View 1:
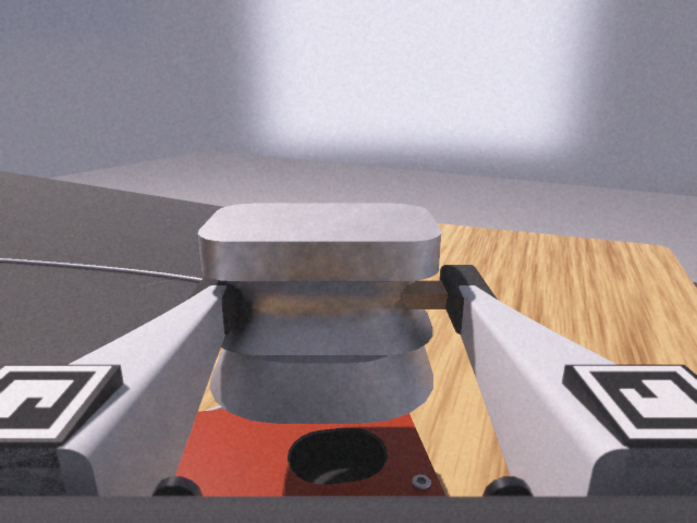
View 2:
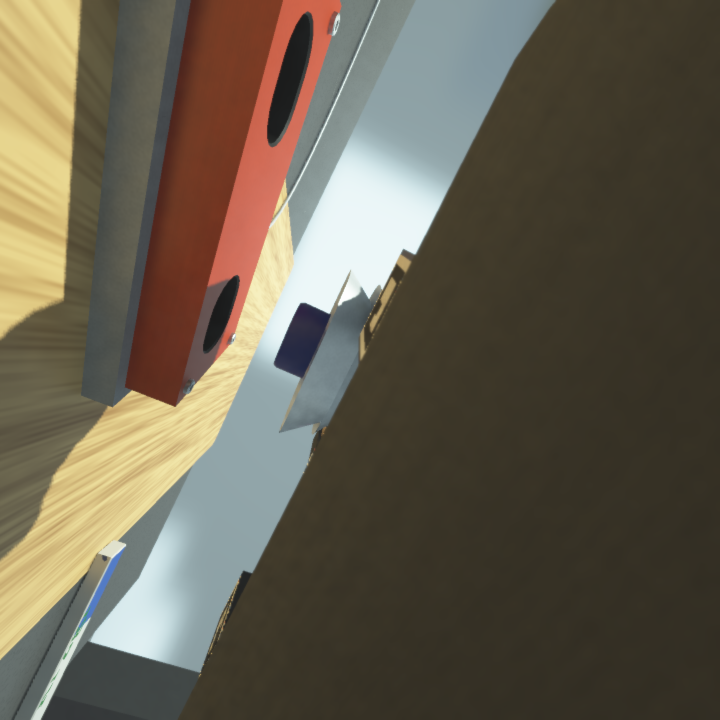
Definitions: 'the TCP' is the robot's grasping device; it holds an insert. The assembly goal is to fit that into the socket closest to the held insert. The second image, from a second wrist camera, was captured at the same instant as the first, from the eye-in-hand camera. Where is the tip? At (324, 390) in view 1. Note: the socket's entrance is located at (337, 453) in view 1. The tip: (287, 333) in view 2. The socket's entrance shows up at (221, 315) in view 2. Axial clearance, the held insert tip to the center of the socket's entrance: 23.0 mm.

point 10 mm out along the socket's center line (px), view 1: (337, 426)
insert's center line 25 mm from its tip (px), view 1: (323, 311)
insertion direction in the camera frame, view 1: [0.00, 0.94, 0.35]
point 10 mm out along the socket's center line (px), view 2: (249, 327)
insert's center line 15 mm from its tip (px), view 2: (326, 351)
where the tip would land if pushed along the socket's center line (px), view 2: (224, 305)
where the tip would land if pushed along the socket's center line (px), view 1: (325, 455)
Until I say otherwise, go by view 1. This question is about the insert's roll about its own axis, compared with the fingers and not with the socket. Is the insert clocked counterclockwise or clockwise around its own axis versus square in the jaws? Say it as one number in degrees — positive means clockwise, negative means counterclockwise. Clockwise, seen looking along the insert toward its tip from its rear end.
0
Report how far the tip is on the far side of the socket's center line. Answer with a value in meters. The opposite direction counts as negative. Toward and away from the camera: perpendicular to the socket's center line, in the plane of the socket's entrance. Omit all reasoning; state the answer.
-0.0007
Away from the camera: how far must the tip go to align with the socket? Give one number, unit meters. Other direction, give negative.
0.0007
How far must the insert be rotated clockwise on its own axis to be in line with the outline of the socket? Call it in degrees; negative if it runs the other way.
-9
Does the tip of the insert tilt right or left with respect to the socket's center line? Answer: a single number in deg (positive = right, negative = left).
0
